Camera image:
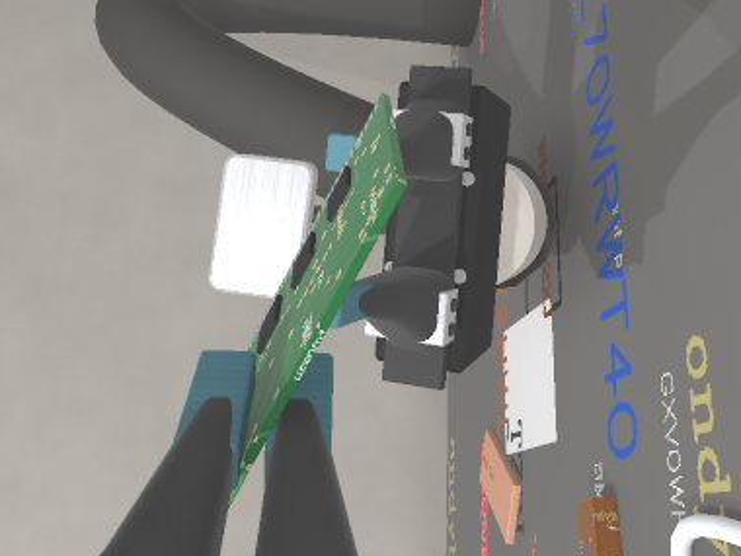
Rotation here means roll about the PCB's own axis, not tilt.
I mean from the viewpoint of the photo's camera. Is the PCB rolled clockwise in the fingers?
yes
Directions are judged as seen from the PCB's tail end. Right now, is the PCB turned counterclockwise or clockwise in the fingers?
clockwise
